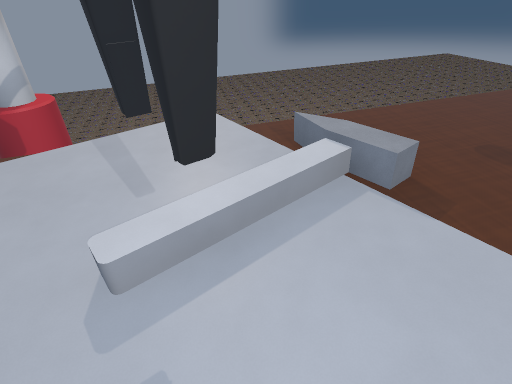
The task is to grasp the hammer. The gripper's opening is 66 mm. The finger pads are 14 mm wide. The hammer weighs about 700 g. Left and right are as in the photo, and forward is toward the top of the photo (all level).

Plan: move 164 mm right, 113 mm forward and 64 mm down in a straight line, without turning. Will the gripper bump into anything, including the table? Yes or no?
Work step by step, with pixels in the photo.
Path of the gripper's tip: (161, 132) to (394, 145)
Height above the table: 75 mm to 11 mm
After 148 mm, a finger hits the hammer at (324, 129).
Answer: Yes
